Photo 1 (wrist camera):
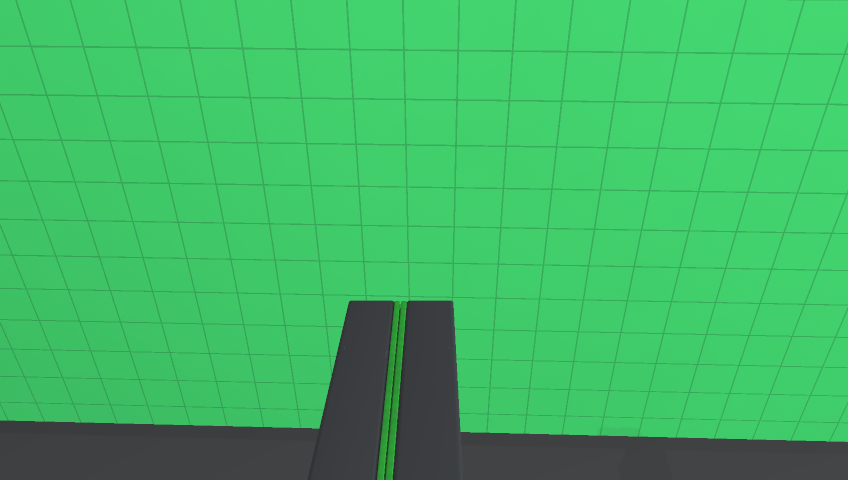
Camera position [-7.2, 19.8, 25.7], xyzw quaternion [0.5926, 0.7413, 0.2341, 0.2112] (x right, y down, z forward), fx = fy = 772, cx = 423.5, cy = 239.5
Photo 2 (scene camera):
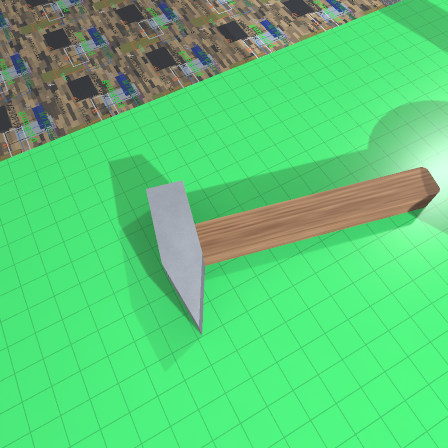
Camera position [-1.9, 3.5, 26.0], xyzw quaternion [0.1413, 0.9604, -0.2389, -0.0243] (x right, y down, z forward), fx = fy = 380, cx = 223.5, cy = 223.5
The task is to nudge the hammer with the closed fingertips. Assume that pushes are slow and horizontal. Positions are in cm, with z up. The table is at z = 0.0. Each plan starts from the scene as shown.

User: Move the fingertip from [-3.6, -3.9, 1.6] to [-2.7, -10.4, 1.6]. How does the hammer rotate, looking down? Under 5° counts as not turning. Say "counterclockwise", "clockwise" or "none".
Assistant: counterclockwise

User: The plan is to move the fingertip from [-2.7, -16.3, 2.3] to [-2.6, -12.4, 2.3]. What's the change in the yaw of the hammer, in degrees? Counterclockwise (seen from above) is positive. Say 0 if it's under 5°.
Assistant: 0

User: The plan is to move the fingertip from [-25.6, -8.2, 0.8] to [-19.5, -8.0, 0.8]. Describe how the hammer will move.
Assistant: It slides along with almost no turn.
